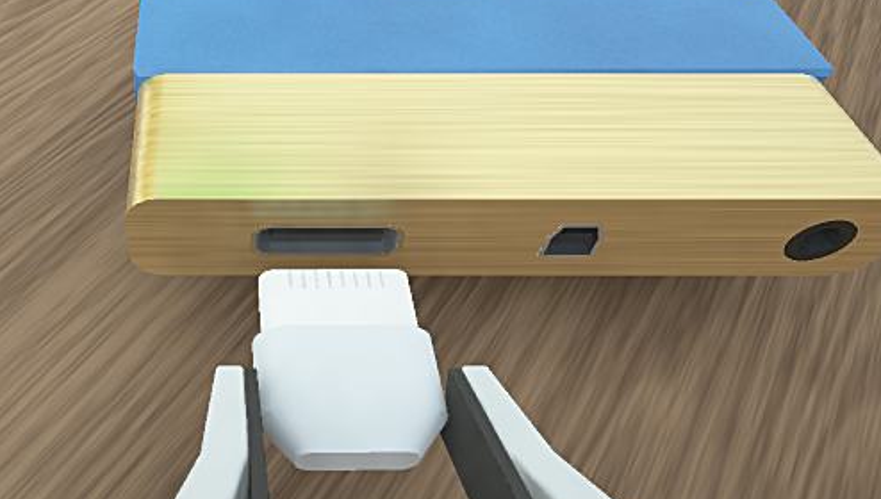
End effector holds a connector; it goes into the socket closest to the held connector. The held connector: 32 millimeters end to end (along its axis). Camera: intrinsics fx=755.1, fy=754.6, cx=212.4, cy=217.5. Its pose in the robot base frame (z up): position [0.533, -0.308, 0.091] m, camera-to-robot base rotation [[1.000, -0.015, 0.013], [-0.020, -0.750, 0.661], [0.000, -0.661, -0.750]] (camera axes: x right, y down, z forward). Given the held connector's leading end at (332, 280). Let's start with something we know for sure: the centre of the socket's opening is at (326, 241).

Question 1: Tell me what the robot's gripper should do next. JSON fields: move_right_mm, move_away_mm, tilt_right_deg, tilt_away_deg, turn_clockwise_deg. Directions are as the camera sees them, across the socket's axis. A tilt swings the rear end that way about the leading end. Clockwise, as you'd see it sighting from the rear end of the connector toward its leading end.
{"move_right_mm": 0.0, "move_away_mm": -0.2, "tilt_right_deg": 0, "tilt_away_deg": 0, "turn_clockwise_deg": 0}

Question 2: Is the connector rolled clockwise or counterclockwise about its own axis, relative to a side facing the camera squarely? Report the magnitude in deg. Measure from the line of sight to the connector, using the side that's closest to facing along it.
Clockwise, 11.4°

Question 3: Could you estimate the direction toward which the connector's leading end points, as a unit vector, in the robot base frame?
[0.01, 1.00, 0.00]

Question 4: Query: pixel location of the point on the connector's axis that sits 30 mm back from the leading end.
(355, 451)

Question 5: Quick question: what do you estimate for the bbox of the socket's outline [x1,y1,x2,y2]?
[255, 227, 399, 253]

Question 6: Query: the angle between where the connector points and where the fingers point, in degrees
26.5°

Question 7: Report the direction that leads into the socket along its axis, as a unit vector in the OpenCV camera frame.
[0.00, -0.75, 0.66]

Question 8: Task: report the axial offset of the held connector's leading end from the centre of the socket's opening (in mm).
8.4 mm

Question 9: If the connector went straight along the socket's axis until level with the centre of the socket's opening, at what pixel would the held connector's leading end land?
(326, 241)

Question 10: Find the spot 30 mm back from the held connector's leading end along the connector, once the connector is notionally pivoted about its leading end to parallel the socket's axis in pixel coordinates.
(354, 451)

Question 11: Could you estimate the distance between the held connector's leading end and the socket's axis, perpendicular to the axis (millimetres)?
0.2 mm

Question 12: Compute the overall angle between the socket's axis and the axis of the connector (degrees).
0.5°
